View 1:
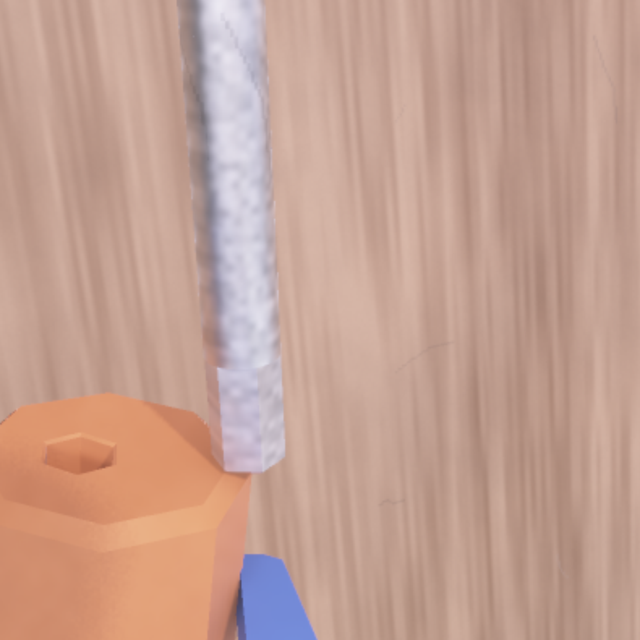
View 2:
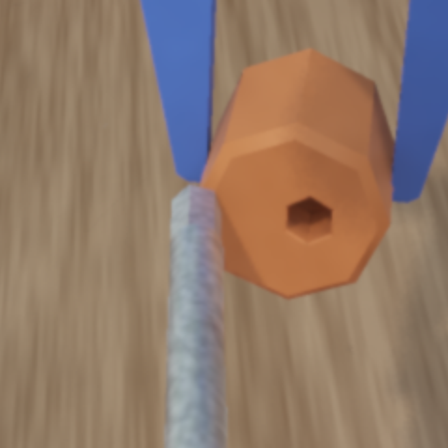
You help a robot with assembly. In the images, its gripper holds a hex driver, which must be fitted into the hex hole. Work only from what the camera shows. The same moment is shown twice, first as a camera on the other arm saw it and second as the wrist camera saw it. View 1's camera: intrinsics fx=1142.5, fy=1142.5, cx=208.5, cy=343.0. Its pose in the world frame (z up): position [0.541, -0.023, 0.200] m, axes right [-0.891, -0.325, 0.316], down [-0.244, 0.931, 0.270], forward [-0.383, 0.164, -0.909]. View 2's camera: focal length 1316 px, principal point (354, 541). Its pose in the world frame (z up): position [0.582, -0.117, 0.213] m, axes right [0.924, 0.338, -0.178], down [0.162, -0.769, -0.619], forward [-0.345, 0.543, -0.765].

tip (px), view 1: (248, 459)
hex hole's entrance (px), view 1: (79, 452)
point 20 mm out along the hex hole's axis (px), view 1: (85, 231)
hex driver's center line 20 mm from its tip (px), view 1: (235, 237)
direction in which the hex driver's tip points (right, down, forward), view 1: [0.07, 0.91, 0.40]
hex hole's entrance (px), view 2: (309, 221)
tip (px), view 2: (196, 204)
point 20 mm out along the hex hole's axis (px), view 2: (296, 305)
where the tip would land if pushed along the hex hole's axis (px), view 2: (197, 203)
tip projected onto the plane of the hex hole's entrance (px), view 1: (248, 463)
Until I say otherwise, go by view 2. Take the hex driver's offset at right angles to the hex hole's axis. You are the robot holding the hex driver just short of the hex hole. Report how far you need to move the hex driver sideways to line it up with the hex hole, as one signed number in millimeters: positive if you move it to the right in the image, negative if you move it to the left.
+14.5 mm
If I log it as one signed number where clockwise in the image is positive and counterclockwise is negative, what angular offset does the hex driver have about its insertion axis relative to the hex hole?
-16°
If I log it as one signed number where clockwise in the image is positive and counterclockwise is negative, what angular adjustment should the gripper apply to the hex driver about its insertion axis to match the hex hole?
16°
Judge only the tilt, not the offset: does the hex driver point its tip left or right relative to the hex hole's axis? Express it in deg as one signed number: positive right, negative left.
-8
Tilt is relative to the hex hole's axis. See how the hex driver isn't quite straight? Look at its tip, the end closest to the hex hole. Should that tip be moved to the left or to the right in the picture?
Right
